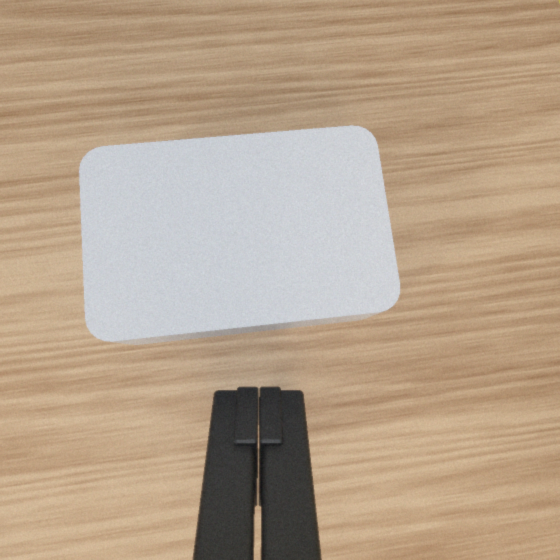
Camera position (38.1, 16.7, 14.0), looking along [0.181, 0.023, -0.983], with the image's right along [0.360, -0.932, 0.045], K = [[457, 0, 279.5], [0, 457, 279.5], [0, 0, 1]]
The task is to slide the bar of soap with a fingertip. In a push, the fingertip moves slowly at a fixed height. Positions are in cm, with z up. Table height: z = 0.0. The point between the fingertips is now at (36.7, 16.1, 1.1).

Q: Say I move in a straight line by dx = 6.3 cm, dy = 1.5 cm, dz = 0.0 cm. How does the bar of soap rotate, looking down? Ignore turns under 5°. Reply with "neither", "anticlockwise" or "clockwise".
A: anticlockwise
